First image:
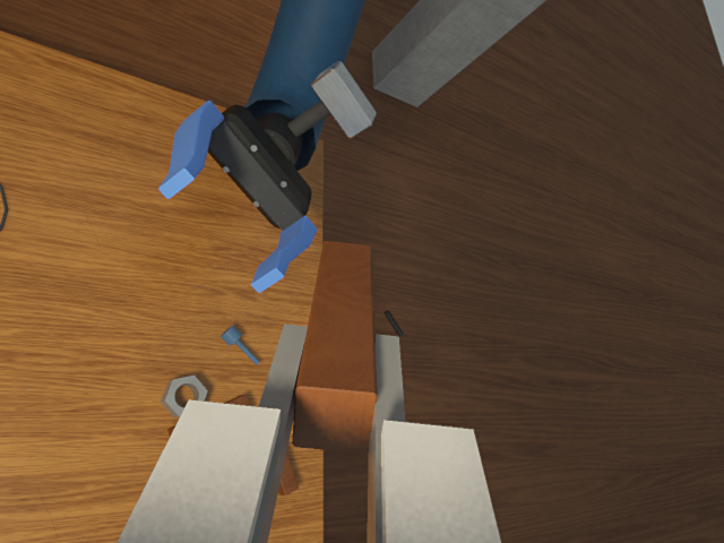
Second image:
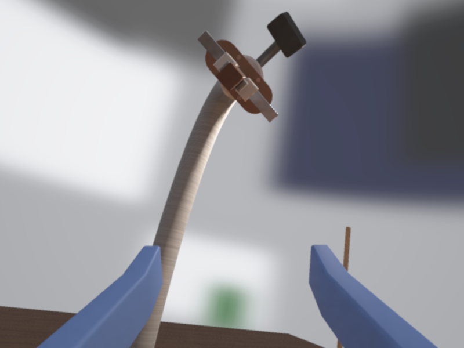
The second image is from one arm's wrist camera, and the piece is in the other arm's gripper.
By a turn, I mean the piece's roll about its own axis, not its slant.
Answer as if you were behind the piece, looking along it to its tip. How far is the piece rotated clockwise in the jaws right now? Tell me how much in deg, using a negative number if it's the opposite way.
0
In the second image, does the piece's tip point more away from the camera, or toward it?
Toward
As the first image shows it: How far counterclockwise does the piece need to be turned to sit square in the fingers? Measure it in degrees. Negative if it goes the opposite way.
0
